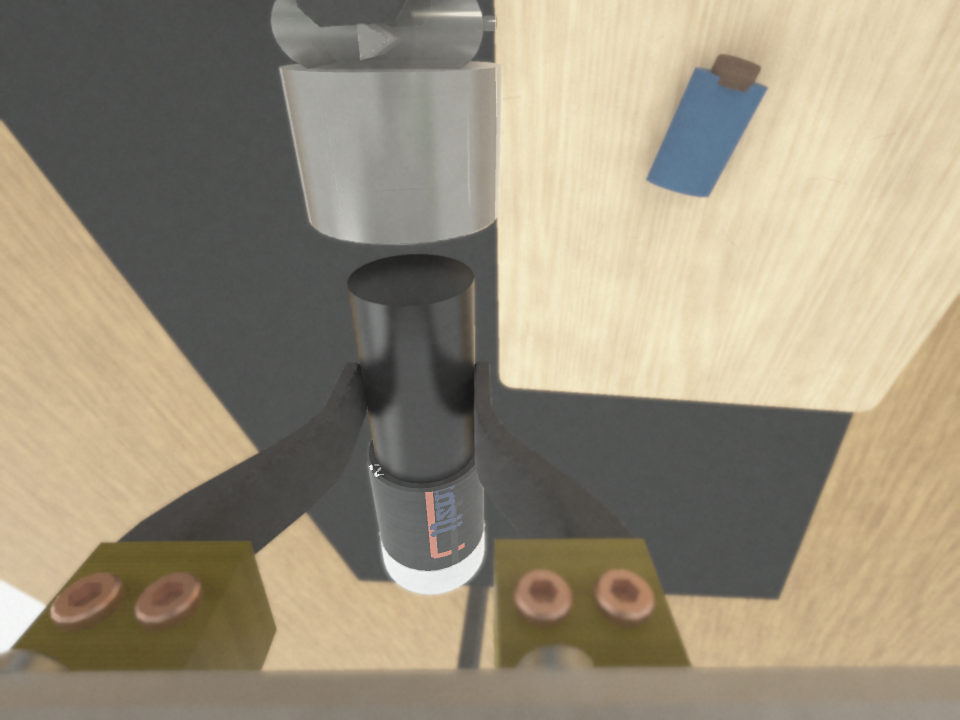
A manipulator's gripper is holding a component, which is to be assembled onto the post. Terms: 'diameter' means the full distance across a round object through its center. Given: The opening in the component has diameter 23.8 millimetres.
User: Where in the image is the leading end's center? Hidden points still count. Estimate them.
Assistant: (406, 212)

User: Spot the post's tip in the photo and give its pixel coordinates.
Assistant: (411, 277)

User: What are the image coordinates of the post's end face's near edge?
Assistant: (413, 306)

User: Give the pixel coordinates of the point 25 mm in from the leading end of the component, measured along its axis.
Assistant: (392, 49)

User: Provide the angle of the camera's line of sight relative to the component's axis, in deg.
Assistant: 73 degrees

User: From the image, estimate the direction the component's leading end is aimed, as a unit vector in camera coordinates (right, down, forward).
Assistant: [0.00, 0.83, 0.55]

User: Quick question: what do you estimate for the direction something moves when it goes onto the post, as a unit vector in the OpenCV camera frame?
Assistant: [0.00, 0.83, 0.55]

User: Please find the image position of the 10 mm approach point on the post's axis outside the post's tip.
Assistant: (406, 223)

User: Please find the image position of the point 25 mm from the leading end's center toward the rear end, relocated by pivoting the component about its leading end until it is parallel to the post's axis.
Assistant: (392, 49)

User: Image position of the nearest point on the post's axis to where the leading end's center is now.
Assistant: (406, 223)

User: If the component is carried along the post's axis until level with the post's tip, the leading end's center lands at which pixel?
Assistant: (410, 264)

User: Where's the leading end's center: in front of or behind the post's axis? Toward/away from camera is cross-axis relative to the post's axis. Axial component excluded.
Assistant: Behind

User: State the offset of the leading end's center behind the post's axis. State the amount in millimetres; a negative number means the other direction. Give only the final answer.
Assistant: 6
